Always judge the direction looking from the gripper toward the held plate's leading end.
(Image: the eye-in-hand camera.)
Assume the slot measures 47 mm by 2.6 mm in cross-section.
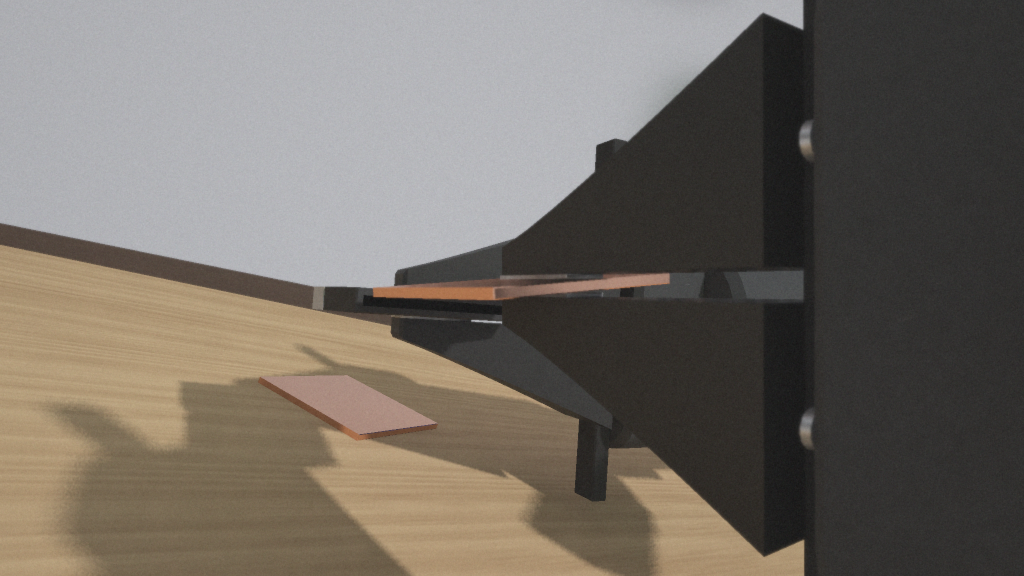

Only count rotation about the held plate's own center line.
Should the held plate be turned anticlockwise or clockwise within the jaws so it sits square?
clockwise
